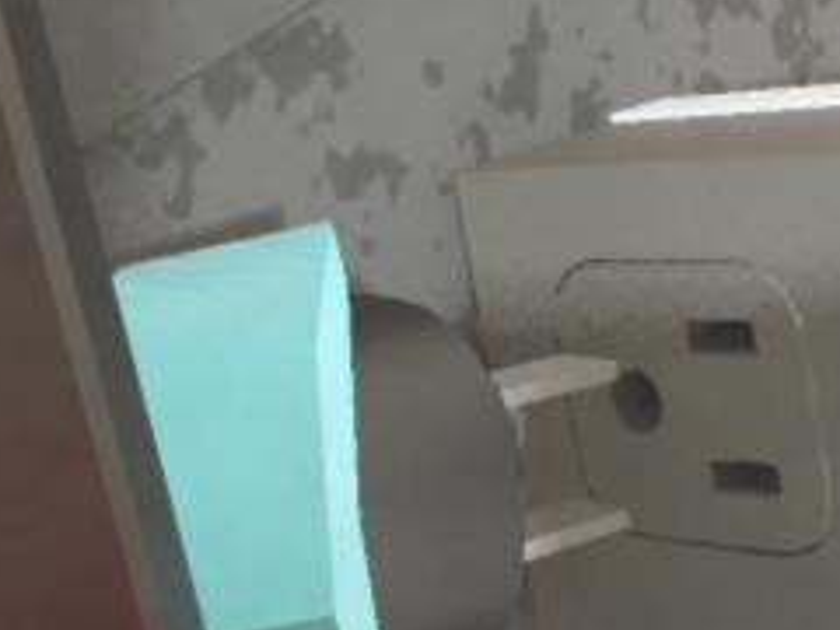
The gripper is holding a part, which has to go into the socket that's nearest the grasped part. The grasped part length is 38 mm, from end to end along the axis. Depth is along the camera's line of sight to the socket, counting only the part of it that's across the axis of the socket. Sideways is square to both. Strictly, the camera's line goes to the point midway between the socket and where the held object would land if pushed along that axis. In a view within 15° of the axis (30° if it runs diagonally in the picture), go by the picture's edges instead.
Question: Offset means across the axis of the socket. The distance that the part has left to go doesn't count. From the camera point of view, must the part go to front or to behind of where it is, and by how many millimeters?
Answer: To front, 6 mm

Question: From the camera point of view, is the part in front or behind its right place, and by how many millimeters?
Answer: Behind, 6 mm

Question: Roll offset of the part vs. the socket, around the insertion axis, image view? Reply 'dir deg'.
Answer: cw 3

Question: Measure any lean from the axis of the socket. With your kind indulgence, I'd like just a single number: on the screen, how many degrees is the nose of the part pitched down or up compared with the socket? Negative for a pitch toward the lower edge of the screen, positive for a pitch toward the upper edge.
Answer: -7°

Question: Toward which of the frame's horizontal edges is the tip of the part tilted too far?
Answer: Toward the bottom edge

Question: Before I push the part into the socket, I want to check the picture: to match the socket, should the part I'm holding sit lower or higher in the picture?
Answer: lower

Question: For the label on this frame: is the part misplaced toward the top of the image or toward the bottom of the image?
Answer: Top
